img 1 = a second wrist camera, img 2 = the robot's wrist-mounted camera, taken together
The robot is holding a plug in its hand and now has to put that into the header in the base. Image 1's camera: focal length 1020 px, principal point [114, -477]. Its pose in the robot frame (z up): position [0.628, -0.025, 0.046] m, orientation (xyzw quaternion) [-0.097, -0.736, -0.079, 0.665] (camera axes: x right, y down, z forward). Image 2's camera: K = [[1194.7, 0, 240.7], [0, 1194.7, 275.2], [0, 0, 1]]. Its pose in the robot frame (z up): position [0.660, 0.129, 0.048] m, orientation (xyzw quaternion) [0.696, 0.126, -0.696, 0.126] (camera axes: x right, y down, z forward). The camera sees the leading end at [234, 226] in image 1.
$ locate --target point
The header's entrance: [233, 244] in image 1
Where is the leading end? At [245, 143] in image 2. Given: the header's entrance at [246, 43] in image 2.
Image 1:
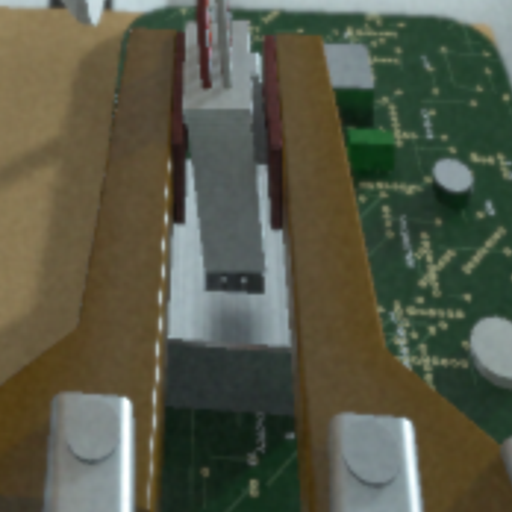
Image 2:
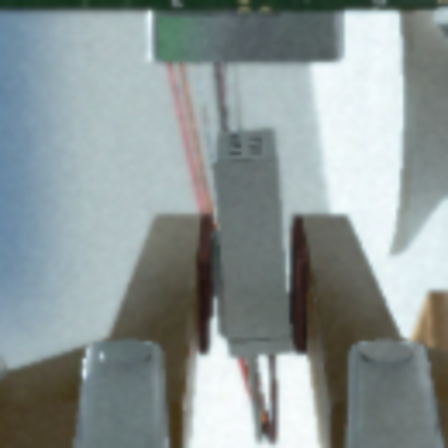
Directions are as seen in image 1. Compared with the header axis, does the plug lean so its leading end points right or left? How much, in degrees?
5° right
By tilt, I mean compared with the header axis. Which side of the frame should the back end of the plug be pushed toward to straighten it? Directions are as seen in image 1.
Right
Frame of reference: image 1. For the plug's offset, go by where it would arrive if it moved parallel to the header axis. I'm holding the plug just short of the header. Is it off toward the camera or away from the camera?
It's off toward the camera.
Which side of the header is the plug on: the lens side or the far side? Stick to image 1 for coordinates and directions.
the lens side
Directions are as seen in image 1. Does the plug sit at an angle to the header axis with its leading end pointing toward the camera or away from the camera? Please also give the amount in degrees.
1° toward
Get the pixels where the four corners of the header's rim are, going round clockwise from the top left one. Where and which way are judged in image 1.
[204, 199], [260, 202], [264, 294], [203, 290]
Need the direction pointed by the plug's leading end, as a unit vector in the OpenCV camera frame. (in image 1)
[0.11, 0.97, 0.21]
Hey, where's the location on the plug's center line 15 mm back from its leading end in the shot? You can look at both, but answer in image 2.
[254, 261]
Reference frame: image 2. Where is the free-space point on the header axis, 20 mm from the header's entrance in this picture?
[245, 204]
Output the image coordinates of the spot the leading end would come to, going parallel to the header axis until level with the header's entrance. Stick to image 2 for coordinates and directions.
[245, 53]
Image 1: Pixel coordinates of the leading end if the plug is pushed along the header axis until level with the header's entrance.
[235, 291]
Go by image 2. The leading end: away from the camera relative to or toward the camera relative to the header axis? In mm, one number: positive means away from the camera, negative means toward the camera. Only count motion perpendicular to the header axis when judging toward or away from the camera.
-6.5
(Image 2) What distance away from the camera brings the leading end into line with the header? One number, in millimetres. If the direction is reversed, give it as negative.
6.5
